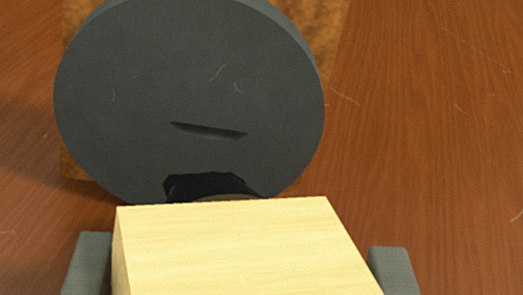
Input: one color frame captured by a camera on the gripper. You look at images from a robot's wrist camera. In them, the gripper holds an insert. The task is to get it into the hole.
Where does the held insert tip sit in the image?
(199, 177)

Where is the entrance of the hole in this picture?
(208, 132)

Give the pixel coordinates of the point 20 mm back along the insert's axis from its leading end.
(218, 229)

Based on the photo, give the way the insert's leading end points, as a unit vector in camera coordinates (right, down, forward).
[-0.22, -0.47, 0.85]

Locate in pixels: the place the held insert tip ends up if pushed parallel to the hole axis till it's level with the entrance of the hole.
(204, 135)

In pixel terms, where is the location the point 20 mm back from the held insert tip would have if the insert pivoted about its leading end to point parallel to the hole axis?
(194, 228)

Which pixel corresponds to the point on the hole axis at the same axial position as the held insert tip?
(204, 173)

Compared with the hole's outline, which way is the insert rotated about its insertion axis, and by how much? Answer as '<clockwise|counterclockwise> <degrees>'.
clockwise 2.2

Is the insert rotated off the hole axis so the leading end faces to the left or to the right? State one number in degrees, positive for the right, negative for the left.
-18.3

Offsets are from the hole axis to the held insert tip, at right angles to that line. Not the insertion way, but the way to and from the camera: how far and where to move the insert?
1.5 mm closer to the camera

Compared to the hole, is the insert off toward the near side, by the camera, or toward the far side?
Toward the far side, 1.5 mm.

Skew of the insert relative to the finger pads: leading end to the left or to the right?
left

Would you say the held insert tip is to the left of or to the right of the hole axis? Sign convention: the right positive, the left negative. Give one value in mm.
-1.2

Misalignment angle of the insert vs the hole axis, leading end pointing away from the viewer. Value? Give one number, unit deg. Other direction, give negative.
-1.2
